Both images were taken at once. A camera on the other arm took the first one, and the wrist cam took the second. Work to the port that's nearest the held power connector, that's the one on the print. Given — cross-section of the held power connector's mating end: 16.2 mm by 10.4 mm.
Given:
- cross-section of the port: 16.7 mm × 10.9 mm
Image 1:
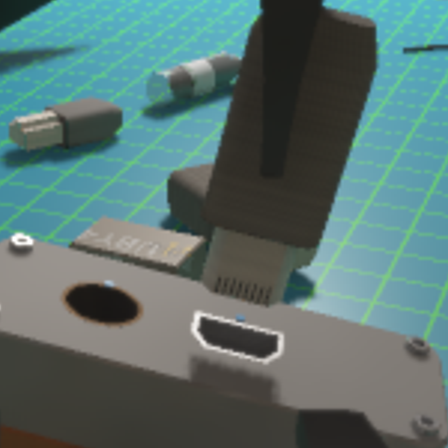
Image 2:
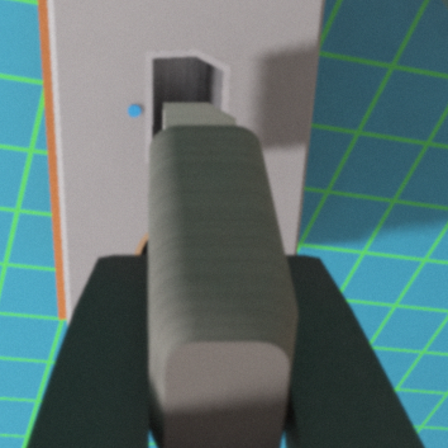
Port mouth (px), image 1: (237, 338)
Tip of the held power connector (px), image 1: (240, 290)
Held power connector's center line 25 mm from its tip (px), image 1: (276, 170)
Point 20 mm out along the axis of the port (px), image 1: (264, 252)
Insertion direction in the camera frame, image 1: [-0.18, 0.80, 0.57]
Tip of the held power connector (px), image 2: (198, 152)
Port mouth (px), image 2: (187, 107)
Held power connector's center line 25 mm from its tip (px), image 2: (207, 248)
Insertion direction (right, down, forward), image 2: [-0.11, -0.55, 0.83]
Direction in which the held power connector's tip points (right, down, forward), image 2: [0.00, -0.56, 0.83]
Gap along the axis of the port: 10.8 mm
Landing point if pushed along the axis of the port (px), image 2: (187, 120)
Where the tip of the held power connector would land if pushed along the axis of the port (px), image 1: (227, 336)

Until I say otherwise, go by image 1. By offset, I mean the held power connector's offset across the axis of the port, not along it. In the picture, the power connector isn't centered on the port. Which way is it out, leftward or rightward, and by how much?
Leftward, 2.1 mm

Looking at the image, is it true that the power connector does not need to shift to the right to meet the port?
No

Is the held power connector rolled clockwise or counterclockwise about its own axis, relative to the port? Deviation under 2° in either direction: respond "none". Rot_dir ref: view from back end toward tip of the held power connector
none

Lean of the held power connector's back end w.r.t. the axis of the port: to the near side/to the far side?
Far side

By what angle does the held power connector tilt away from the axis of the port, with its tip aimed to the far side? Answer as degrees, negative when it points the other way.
-6.5
